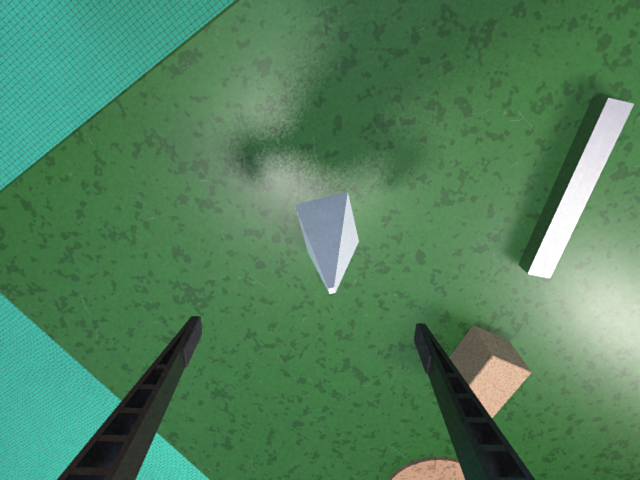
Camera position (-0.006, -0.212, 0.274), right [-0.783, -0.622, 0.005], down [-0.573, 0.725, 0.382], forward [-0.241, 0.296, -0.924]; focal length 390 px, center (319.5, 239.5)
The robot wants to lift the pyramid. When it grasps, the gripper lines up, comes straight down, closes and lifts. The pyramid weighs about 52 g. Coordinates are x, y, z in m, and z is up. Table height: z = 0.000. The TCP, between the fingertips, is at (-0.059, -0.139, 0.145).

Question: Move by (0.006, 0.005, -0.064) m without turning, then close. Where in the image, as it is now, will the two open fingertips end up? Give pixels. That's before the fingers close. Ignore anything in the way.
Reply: (219, 257) and (374, 262)

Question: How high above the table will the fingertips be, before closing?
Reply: 0.081 m

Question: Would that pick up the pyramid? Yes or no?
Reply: No
